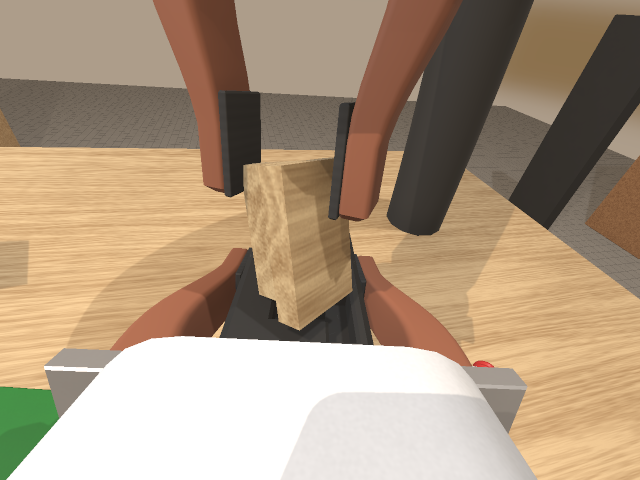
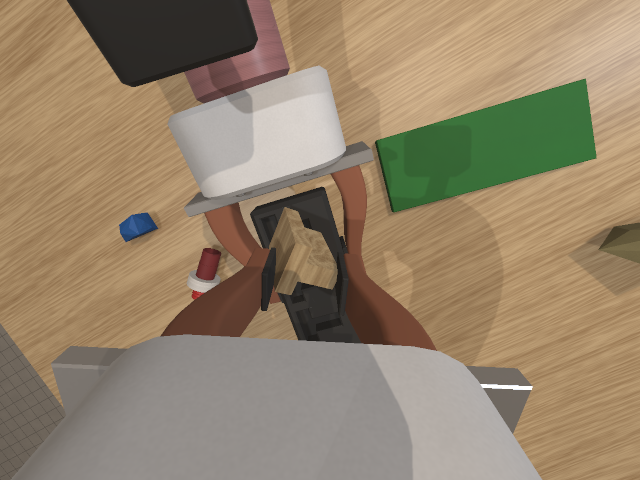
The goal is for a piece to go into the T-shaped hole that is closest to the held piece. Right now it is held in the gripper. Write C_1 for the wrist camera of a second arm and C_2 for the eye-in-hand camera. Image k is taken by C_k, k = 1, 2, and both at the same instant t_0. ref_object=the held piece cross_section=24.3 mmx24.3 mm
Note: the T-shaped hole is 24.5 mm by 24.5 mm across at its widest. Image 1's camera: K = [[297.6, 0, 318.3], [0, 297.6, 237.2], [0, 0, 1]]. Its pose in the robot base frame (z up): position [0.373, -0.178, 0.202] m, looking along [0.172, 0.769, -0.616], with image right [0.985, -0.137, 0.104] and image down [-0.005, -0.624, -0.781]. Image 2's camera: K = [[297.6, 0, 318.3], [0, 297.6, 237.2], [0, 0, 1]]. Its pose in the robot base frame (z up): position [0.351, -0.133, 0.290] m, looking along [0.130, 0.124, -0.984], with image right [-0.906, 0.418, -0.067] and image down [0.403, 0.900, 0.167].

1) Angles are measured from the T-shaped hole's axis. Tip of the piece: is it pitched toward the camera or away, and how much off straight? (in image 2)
Toward, 6°
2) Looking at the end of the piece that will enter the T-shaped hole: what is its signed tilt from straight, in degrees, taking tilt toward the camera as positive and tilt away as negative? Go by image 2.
6°
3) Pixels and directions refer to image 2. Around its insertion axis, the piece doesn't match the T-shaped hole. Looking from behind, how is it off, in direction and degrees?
Clockwise by 40°
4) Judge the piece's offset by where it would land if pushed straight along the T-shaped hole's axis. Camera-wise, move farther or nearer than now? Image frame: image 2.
Farther
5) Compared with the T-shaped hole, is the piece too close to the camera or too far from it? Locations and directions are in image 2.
Too close
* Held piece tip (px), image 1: (297, 297)
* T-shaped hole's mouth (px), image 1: (313, 307)
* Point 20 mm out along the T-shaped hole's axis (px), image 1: (318, 253)
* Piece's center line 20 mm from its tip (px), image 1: (290, 235)
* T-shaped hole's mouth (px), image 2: (289, 234)
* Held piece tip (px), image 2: (297, 233)
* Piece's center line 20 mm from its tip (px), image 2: (303, 251)
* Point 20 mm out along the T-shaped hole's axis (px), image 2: (285, 246)
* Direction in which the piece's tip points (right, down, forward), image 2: [-0.21, -0.45, 0.87]
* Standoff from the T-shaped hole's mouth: 3.5 mm
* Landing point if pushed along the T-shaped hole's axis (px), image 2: (298, 231)
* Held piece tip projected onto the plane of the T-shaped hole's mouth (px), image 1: (296, 306)
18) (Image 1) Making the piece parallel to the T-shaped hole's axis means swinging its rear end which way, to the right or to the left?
Right
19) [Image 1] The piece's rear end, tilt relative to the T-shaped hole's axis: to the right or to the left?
Left
